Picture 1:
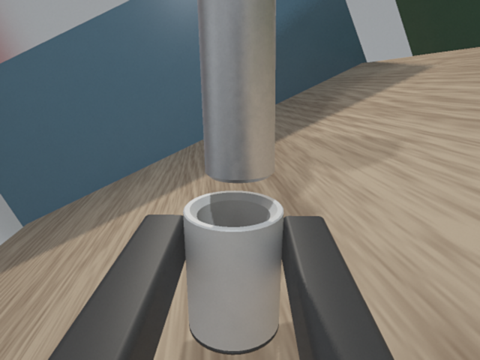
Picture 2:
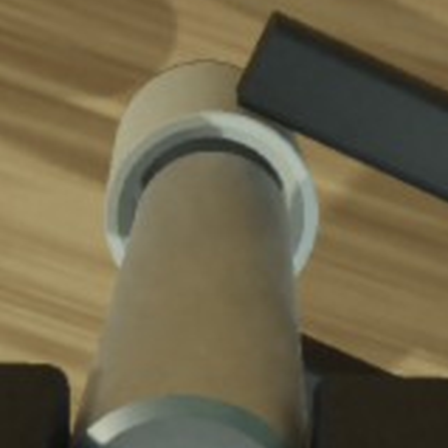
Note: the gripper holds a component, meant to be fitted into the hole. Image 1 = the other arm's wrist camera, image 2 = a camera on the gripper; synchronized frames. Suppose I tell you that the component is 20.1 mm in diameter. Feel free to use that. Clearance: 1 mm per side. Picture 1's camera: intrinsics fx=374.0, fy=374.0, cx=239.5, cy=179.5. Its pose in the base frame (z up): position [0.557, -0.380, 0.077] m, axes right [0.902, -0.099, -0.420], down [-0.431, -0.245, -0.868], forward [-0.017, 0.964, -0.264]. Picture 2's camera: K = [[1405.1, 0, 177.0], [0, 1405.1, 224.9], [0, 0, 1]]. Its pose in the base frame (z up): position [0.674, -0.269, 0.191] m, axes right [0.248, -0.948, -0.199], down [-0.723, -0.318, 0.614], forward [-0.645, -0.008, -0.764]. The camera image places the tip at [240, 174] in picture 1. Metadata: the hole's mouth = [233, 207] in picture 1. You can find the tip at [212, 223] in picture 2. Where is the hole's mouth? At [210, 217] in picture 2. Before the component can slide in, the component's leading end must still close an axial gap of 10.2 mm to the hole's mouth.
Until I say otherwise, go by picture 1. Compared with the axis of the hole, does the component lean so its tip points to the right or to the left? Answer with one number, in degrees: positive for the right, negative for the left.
1
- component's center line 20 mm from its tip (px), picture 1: [238, 104]
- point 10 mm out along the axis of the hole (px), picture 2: [212, 238]

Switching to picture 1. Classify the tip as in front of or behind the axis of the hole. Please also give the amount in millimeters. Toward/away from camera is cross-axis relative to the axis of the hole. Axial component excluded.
behind, 0.8 mm

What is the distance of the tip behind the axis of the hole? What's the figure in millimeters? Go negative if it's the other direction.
0.8
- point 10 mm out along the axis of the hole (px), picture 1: [233, 176]

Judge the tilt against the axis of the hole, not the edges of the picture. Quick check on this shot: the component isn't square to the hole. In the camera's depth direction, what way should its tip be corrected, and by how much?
Away from the camera, 3°

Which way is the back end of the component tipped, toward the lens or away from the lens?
Away from the lens

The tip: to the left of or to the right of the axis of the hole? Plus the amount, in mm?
right, 1.9 mm
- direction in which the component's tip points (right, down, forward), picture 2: [0.05, -0.28, 0.96]
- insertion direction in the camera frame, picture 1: [0.00, 0.95, 0.33]
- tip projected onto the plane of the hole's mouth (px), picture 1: [240, 206]
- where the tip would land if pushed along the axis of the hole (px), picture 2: [211, 203]
